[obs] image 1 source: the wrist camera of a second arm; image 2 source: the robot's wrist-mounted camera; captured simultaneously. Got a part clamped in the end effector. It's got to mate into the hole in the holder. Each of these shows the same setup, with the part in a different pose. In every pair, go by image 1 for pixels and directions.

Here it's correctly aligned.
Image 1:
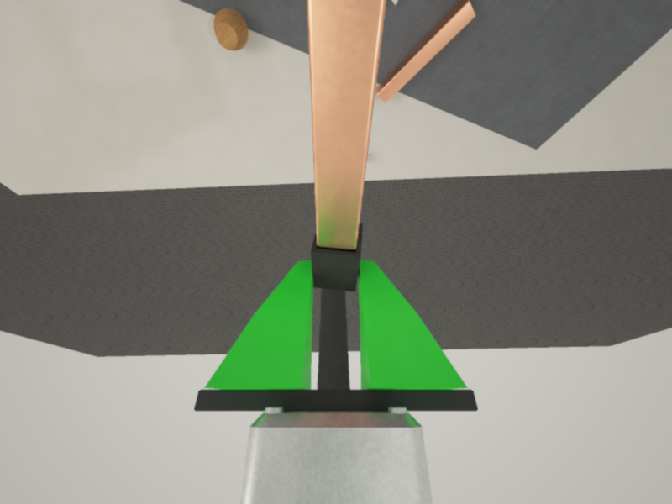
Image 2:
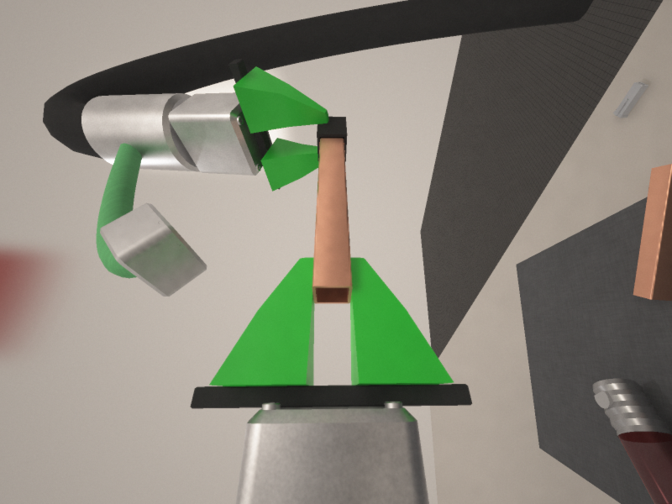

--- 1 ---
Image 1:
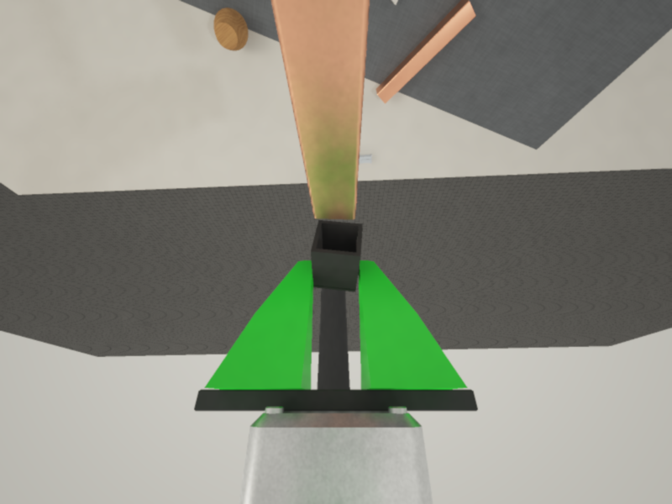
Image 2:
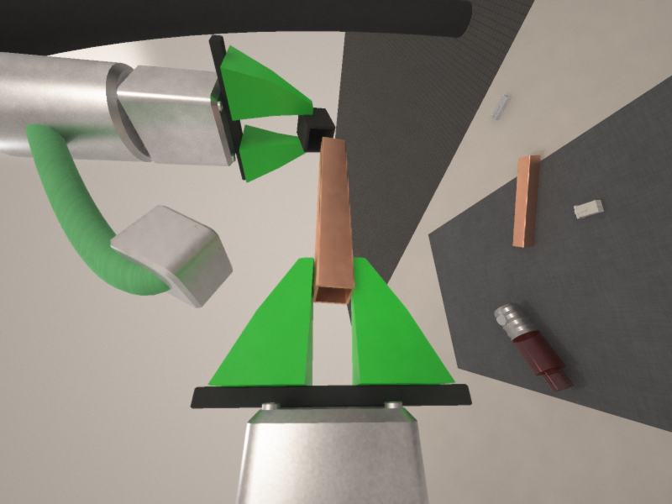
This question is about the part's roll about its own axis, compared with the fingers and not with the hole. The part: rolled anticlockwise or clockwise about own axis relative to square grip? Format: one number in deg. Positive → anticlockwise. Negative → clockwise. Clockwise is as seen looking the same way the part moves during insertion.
-8.9
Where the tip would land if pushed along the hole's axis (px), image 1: [334, 229]
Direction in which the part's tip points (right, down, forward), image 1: [0.03, 0.44, 0.90]

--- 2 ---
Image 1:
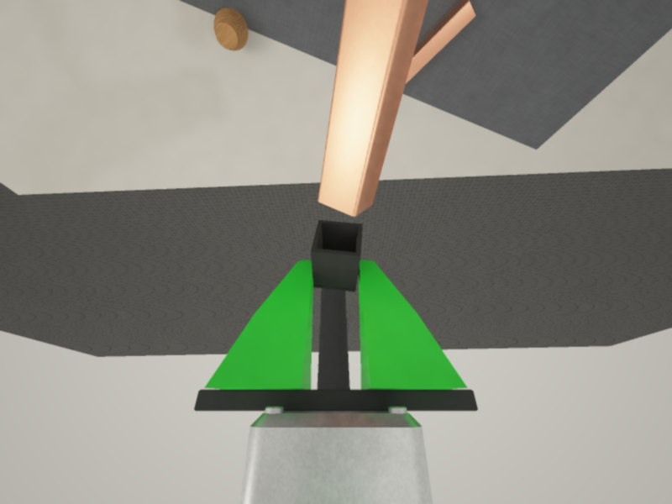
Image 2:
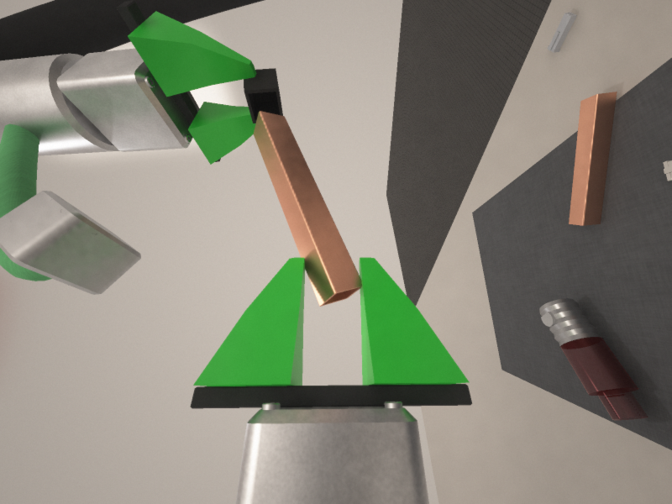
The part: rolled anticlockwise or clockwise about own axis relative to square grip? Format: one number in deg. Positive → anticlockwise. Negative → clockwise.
-28.6
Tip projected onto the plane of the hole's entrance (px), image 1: [343, 235]
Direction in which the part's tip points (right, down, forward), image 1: [-0.17, 0.81, 0.57]

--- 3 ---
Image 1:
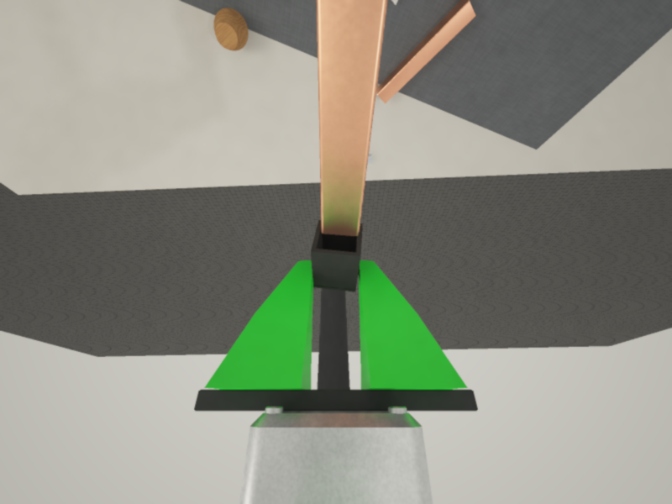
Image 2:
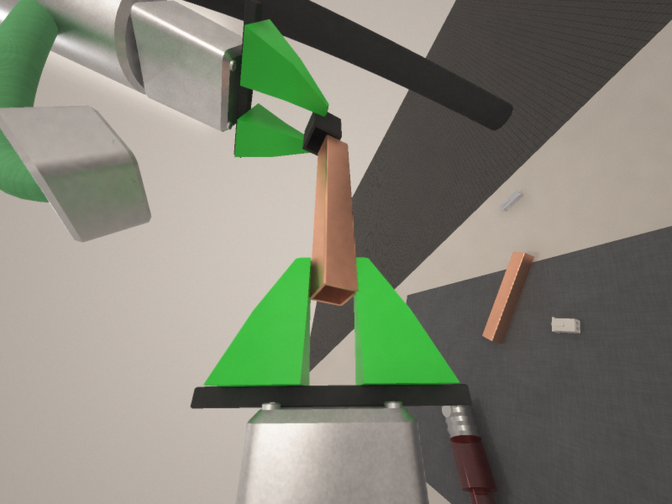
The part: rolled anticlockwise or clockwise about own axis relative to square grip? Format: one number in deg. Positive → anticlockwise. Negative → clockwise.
-25.8
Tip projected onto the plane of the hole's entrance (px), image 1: [341, 224]
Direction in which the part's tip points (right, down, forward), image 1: [-0.03, 0.69, 0.72]

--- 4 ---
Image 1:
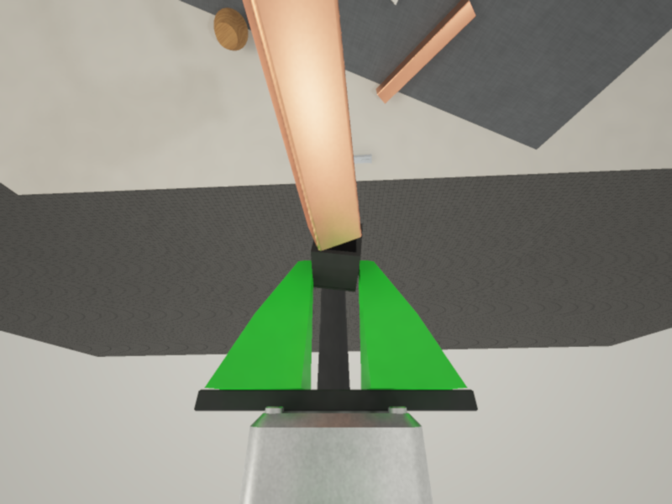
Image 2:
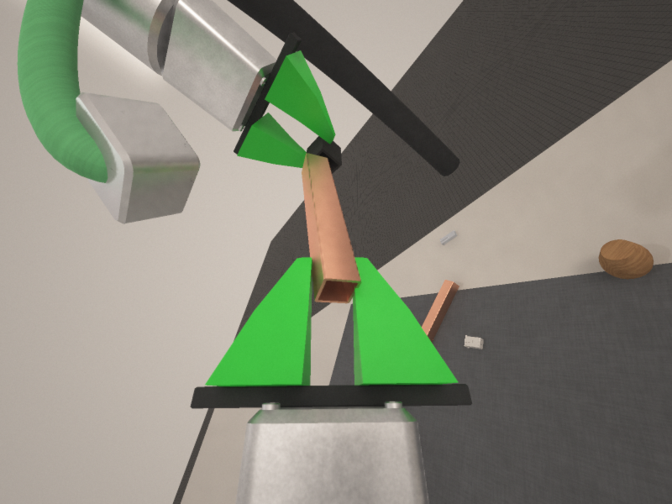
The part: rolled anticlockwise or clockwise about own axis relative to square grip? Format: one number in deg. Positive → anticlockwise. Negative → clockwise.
-17.3
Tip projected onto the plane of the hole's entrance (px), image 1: [333, 252]
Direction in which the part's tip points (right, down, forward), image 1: [0.15, 0.70, 0.70]

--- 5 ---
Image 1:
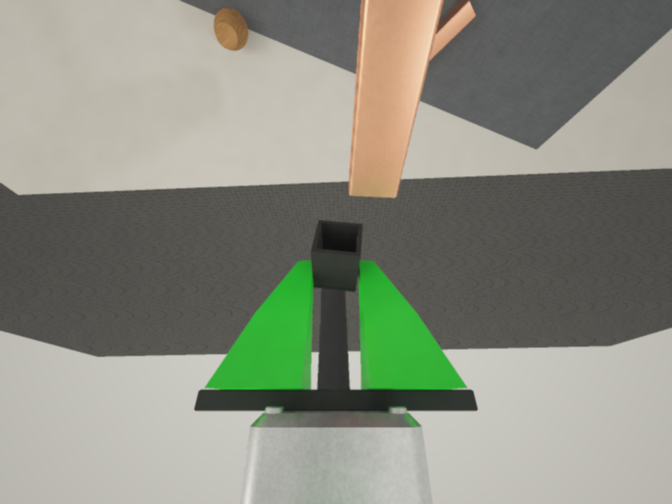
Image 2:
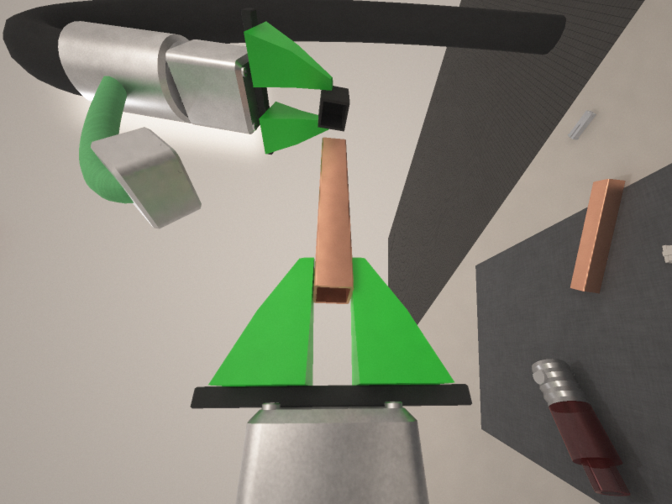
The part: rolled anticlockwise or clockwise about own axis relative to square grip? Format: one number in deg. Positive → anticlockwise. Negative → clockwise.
-5.1
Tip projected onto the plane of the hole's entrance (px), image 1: [363, 236]
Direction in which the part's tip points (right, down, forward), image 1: [-0.03, 0.69, 0.73]
